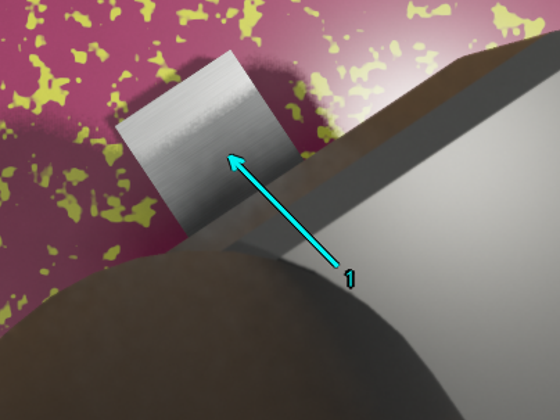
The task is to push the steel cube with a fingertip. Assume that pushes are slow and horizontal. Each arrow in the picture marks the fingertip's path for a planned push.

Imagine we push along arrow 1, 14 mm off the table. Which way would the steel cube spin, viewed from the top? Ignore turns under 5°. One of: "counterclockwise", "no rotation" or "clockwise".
no rotation
